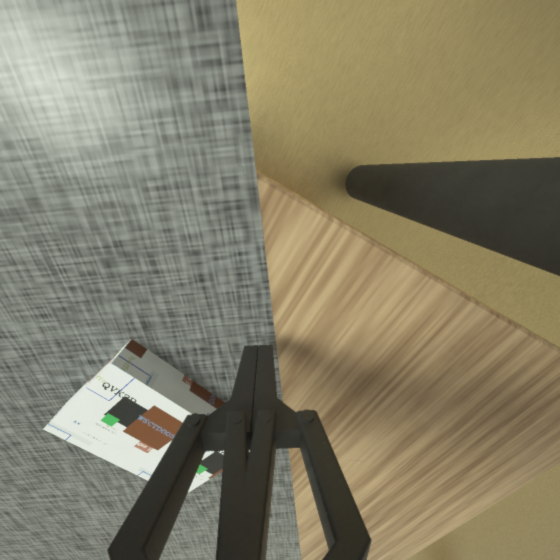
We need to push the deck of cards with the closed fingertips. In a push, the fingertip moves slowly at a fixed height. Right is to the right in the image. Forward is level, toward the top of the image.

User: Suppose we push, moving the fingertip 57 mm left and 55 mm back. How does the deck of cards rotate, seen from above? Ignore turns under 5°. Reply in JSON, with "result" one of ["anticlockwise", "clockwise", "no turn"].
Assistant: {"result": "no turn"}
